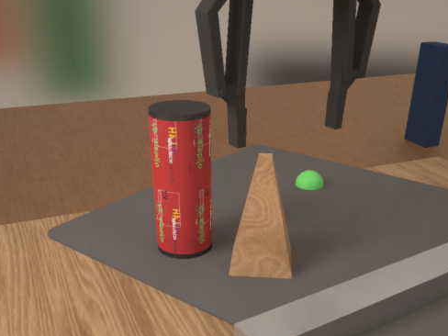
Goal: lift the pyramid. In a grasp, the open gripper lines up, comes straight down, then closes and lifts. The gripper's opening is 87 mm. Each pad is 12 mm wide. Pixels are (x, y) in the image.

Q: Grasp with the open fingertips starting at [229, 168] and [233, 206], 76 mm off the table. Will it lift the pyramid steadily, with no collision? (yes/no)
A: no
